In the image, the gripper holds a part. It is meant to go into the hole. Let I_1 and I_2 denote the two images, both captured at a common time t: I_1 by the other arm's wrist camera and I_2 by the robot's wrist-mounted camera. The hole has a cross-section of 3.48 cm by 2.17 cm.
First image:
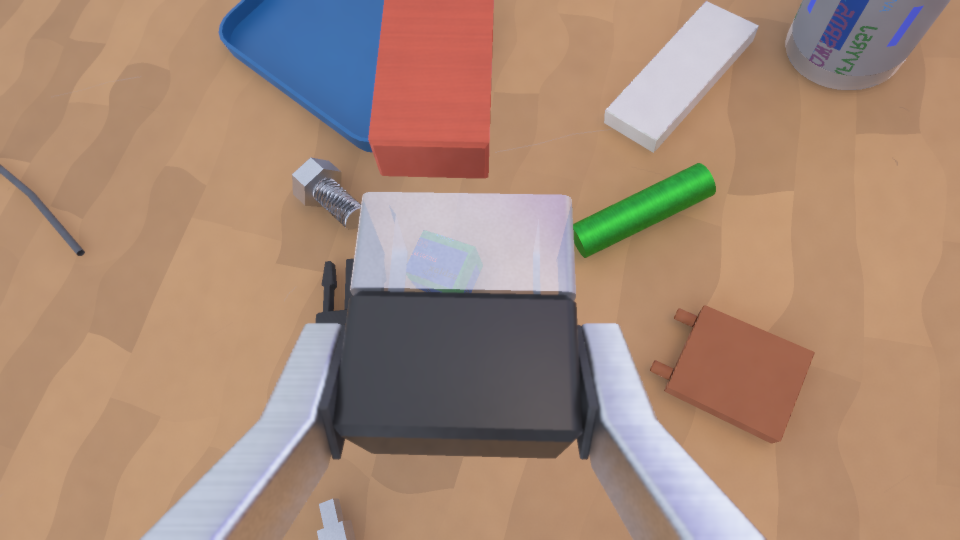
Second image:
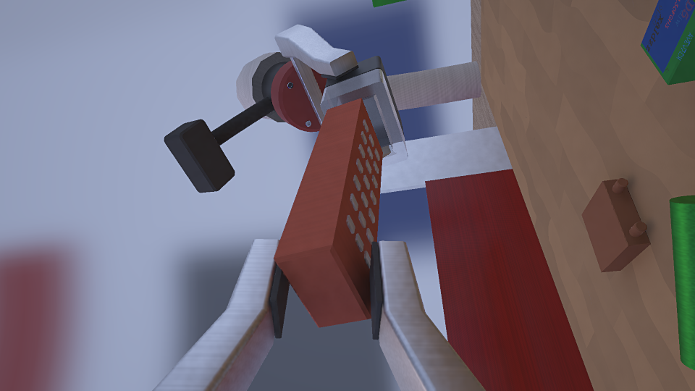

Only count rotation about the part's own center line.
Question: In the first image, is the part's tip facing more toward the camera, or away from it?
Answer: Toward
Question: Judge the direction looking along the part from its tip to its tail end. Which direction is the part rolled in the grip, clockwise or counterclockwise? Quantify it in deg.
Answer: 22.8° clockwise
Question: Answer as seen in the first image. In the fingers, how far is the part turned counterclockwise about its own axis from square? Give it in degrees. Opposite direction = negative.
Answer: -22.8
